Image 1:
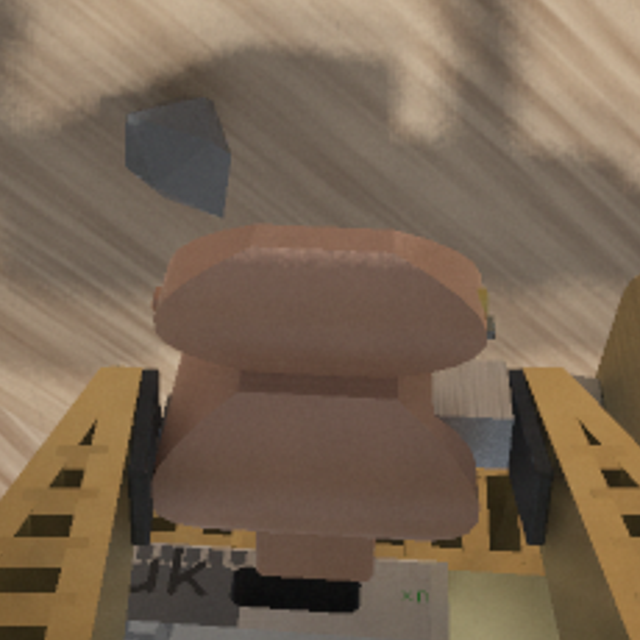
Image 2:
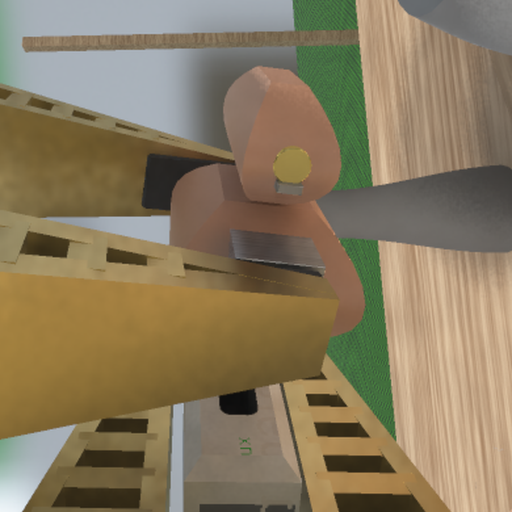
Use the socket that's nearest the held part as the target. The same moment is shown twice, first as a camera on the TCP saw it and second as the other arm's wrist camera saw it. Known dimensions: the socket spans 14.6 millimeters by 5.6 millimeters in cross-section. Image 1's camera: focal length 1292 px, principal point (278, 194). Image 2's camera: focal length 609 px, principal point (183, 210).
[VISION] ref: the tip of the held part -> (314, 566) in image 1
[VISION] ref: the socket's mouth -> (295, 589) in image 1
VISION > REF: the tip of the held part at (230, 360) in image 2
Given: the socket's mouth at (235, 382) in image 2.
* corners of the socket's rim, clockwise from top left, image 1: (234, 565), (361, 574), (360, 615), (228, 605)
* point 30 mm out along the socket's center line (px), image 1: (298, 394)
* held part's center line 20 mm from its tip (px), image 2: (252, 236)
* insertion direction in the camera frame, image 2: [-0.01, 0.93, 0.36]
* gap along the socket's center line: 5.6 mm
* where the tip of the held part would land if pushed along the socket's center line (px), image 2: (229, 391)
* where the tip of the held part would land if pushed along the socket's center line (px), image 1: (313, 599)

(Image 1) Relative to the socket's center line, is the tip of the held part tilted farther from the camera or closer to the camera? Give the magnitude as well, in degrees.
6 degrees closer

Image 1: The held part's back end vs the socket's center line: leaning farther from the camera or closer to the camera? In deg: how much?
6 degrees farther

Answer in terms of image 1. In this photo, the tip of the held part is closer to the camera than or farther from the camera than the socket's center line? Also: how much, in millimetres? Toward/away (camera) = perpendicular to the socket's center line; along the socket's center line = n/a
1.2 mm closer

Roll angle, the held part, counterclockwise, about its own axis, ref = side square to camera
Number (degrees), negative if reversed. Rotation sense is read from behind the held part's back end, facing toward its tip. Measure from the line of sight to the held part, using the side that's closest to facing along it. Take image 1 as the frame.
-2

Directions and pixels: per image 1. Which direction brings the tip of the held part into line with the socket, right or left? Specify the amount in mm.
2.1 mm left

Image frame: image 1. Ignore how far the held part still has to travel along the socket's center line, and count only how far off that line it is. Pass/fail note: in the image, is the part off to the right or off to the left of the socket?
Off to the right

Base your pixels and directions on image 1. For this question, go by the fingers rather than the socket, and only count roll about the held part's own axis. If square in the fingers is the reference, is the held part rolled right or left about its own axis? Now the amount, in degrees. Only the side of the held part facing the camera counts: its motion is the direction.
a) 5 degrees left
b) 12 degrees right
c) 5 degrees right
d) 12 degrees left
a

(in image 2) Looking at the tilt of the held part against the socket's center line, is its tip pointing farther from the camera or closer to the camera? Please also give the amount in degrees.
1 degree closer
